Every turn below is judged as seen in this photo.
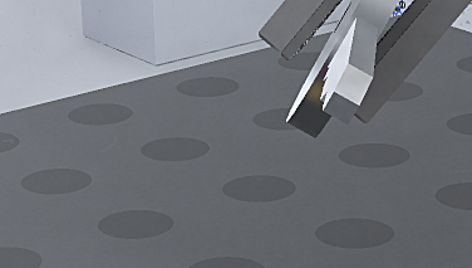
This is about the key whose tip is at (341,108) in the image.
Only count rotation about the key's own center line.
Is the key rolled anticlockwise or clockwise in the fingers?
Anticlockwise
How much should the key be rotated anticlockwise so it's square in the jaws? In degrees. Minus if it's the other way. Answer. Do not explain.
-10
